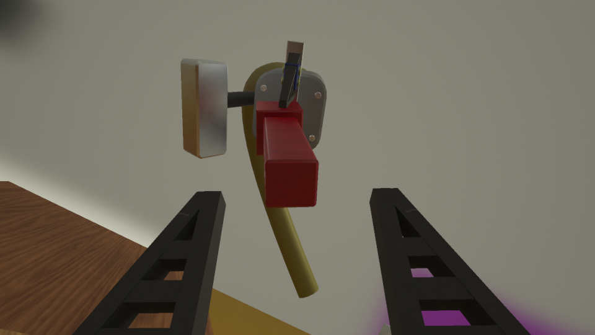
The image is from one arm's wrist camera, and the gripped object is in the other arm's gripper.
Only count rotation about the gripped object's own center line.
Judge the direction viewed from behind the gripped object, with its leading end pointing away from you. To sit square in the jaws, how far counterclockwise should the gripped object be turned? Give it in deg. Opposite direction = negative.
5
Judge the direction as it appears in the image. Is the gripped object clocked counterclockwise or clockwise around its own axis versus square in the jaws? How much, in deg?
Counterclockwise, 5°
